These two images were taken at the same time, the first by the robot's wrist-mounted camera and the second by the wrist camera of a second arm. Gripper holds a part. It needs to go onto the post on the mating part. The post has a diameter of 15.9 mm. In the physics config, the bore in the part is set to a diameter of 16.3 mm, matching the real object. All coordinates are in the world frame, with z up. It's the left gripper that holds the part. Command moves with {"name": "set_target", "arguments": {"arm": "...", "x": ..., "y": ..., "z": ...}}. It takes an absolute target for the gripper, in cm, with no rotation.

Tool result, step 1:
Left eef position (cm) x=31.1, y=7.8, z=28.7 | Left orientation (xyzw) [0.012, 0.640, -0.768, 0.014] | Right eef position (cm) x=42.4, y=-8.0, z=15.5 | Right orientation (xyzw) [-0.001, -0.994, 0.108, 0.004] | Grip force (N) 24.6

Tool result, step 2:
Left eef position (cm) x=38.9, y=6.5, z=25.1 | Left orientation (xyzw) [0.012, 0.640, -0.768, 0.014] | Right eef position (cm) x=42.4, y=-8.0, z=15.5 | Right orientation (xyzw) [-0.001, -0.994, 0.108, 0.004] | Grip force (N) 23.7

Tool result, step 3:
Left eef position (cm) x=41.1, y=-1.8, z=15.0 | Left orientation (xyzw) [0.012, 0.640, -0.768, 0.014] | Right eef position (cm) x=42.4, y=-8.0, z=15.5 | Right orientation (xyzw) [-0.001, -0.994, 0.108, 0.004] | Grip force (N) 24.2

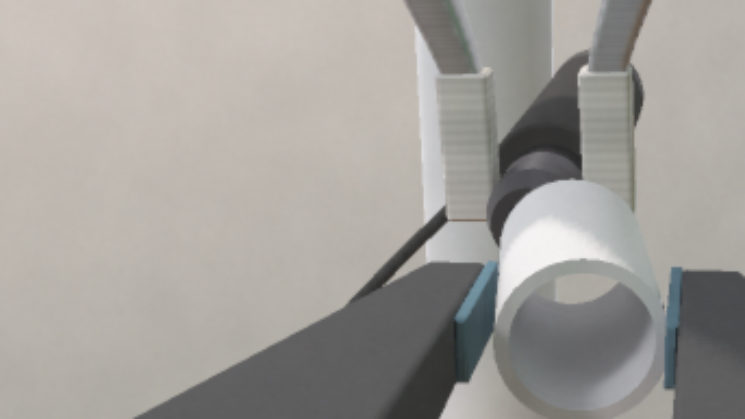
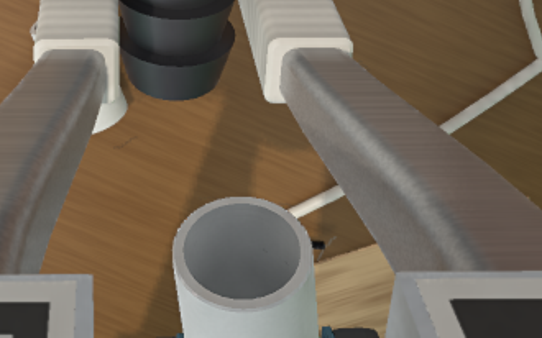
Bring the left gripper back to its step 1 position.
{"name": "set_target", "arguments": {"arm": "left", "x": 31.1, "y": 7.8, "z": 28.7}}
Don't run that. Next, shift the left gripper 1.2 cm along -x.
{"name": "set_target", "arguments": {"arm": "left", "x": 39.9, "y": -1.8, "z": 15.0}}
